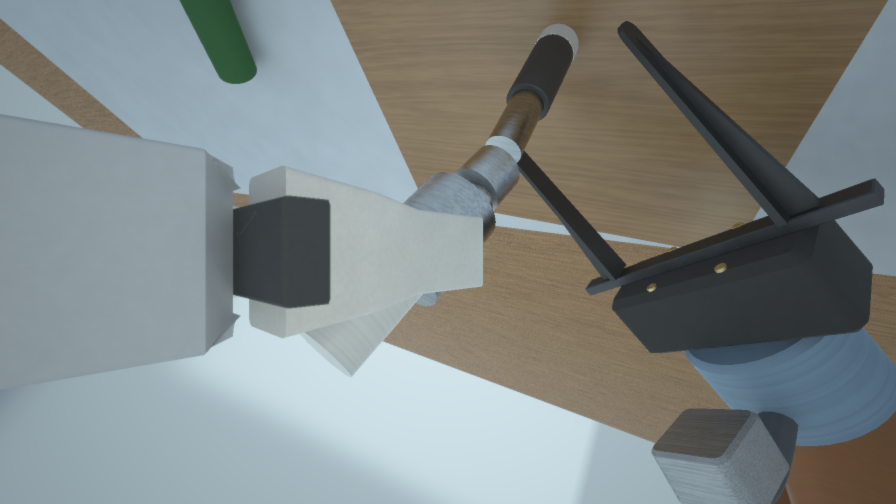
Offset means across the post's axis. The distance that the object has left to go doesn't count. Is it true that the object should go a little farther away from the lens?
Yes

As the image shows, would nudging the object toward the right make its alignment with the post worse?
Yes

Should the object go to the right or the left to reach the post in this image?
The left

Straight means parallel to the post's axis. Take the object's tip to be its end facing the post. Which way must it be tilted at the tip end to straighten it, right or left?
left

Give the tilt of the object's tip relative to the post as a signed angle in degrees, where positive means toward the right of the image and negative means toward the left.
+12°

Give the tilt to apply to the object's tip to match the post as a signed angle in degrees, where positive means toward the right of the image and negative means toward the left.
-12°

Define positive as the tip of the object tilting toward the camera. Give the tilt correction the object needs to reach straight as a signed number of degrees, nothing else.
3

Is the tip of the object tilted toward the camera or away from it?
away
